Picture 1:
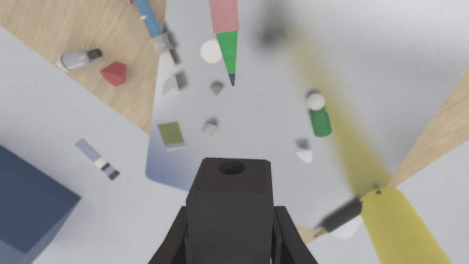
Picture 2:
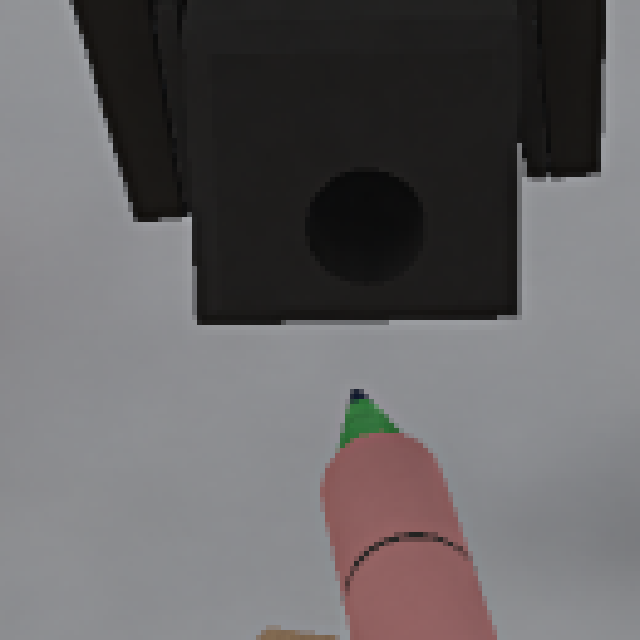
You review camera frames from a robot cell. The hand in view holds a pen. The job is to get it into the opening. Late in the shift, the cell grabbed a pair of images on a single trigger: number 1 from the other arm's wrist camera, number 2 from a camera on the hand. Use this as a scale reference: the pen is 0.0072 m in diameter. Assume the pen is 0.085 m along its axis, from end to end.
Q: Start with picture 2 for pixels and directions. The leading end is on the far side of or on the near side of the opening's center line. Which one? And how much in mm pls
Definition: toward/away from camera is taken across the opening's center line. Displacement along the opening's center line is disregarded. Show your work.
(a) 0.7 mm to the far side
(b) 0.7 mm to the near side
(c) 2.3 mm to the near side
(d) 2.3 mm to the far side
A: Picture 2: leading end at (356, 392), opening at (366, 227)
Picture 1: leading end at (233, 85), opening at (231, 167)
Let g be the gap along the axis, d the offset away from picture 2's camera, and s the offset to the right in picture 2
s ≈ -0.5 mm
In picture 2 it looks 10.5 mm out along the axis: 0.32 g + 0.95 d = 10.5
In picture 1 it looks 23.5 mm out along the axis: 0.86 g + 0.51 d + 0.08 s = 23.5
Solving: g = 26.0 mm, d = 2.3 mm
=> d
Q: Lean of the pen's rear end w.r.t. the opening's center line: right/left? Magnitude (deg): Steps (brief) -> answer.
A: Leading end at (356, 392)
30 mm back along its center line: (415, 609)
If it were straight, that would be at (351, 612)
The difference has a component of 63.7 px right
At about 19.28 px/mm, that's 63.7 / 19.28 = 3.3 mm
Its rear end leans asin(3.3 / 30) = 6° that way, so its leading end points left
=> 6° right
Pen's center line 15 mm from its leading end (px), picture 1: (226, 31)
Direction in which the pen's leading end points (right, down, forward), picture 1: [0.12, 0.92, 0.38]
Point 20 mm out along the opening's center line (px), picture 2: (364, 323)
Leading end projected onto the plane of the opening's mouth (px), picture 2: (359, 258)
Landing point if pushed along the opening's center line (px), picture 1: (234, 163)
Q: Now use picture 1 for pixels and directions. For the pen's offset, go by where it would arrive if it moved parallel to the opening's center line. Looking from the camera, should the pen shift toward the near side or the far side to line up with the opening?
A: Near side
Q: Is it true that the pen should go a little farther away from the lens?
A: No
